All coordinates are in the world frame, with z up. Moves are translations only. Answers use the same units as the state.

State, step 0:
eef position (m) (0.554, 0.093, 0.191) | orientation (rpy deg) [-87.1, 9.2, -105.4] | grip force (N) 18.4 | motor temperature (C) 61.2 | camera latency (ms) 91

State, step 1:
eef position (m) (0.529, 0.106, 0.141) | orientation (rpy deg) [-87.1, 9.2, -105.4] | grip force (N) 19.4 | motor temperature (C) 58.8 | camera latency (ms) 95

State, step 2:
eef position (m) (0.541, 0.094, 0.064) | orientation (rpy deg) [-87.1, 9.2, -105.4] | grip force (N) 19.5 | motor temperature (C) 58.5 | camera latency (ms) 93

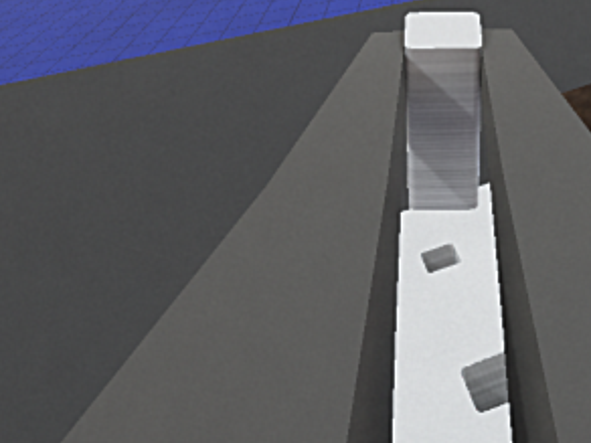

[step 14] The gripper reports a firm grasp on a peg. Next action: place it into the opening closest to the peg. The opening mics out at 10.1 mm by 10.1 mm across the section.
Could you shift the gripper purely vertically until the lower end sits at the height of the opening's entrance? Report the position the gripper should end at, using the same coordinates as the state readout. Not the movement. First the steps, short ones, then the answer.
Now at (0.541, 0.094, 0.064)
Move by (0.000, 0.000, -0.037)
x: 0.541 + 0.000 = 0.541
y: 0.094 + 0.000 = 0.094
z: 0.064 - 0.037 = 0.027
So: (0.541, 0.094, 0.027)
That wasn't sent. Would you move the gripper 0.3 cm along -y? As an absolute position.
(0.541, 0.091, 0.064)
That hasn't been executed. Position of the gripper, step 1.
(0.529, 0.106, 0.141)
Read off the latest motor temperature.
58.5 C
